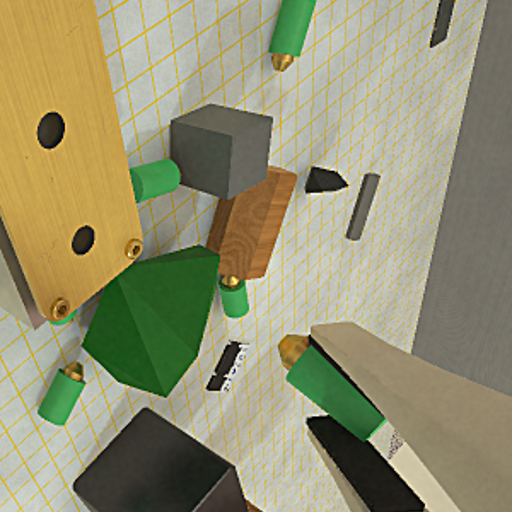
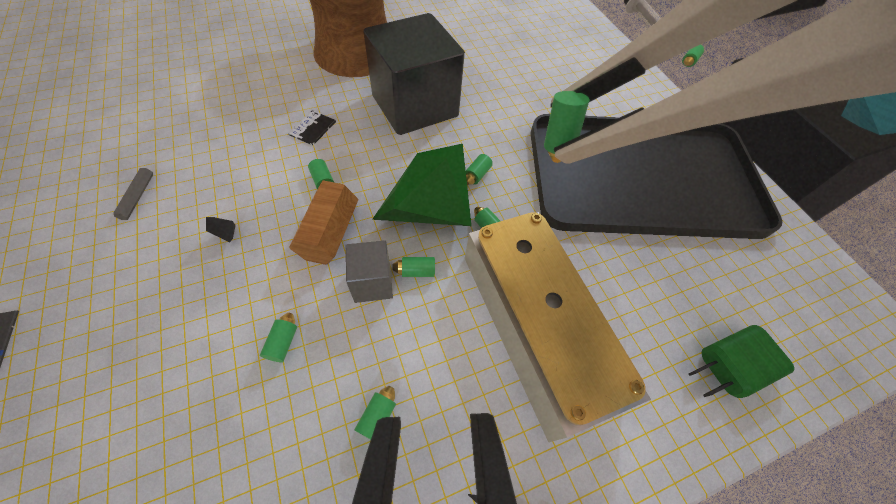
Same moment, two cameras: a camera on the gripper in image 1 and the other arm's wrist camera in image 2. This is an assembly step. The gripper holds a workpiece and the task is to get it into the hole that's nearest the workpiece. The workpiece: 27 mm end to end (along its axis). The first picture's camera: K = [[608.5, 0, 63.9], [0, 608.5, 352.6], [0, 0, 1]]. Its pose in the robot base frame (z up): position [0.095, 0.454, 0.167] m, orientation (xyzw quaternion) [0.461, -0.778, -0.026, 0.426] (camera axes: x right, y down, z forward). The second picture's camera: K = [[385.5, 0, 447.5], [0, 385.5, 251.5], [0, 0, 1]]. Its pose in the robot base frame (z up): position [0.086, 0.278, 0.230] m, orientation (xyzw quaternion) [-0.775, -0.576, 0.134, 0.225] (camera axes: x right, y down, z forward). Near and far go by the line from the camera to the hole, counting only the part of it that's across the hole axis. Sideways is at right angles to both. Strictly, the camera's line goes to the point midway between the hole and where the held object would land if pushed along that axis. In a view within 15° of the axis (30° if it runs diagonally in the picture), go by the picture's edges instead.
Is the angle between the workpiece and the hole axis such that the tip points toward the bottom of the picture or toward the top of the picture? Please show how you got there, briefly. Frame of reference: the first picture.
Tip at (283, 340)
20 mm back along its center line: (356, 397)
If it were straight, that would be at (365, 380)
The difference has a component of 18.9 px toward the bottom of the picture
At about 4.73 px/mm, that's 18.9 / 4.73 = 4.0 mm
Its rear end leans asin(4.0 / 20) = 12° that way, so its tip points toward the top of the picture
Final answer: up

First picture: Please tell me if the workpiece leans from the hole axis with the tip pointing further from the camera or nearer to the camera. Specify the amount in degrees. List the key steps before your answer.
If it were straight, the workpiece would be seen about 67° from end-on
It's seen about 77° from end-on
Its rear end leans 77 - 67 = 10° further from the camera, so its tip points nearer to the camera
Final answer: 10 degrees nearer

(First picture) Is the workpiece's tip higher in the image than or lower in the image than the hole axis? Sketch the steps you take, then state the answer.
Tip at (283, 340), hole at (83, 240)
Gap along the axis ≈ 69.3 mm
Pushed straight in, it lands at (86, 245)
Its miss has a component of 3.2 px toward the bottom of the picture
Scale that way ≈ 3.34 px/mm
Offset = 3.2 / 3.34 = 1.0 mm
Final answer: lower

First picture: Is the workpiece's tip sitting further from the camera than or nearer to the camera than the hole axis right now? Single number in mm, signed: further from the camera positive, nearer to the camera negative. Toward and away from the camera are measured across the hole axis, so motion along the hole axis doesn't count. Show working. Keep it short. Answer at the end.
The first picture: tip at (283, 340), hole at (83, 240)
The second picture: tip at (556, 160), hole at (524, 246)
Let g be the gap along the axis, d the offset away from the first picture's camera, and s the offset downward in the first picture
s ≈ 1.0 mm
In the first picture it looks 51.9 mm out along the axis: 0.73 g + 0.68 d = 51.9
In the second picture it looks -1.9 mm across the axis (right is positive): -0.99 d + 0.12 s = -1.9
Solving: g = 69.2 mm, d = 2.0 mm
Final answer: 2.0
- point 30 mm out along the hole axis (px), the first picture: (156, 275)
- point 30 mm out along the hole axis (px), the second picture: (537, 216)
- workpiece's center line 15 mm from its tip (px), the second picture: (564, 128)
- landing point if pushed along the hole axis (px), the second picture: (521, 243)

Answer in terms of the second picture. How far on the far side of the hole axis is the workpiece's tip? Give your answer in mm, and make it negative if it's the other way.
1.2
